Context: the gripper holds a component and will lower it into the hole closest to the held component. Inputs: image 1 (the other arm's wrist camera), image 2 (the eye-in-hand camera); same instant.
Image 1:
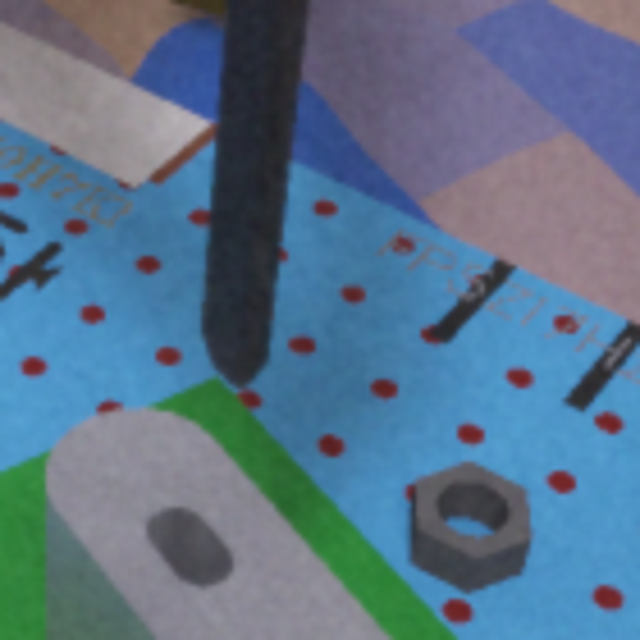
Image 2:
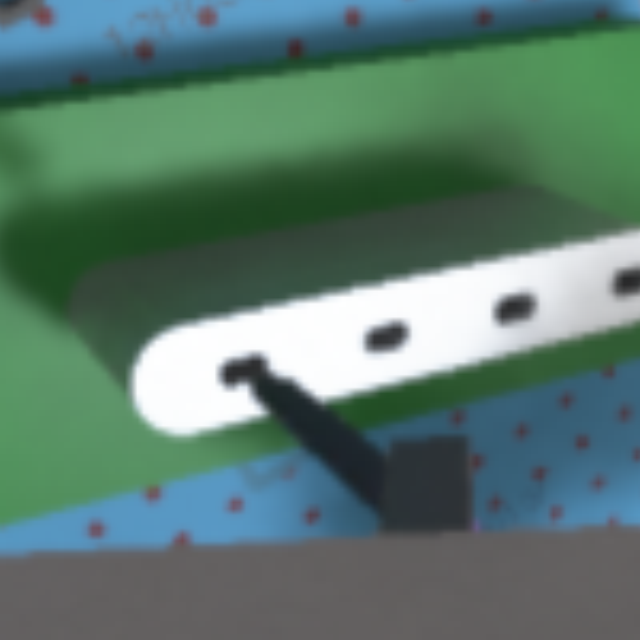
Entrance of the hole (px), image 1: [189, 546]
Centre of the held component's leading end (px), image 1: [231, 371]
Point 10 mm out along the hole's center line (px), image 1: [194, 483]
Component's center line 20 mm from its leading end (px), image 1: [246, 220]
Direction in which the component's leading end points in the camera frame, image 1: [0.02, 0.72, 0.70]
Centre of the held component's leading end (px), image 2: [264, 380]
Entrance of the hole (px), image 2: [244, 370]
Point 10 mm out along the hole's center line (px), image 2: [264, 388]
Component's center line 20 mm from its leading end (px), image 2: [312, 422]
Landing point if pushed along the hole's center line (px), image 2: [223, 344]
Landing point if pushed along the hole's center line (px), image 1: [218, 501]

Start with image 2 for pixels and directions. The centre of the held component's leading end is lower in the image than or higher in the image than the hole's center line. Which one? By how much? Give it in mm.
5.9 mm higher

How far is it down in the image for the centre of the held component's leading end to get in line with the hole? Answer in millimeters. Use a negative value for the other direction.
5.9
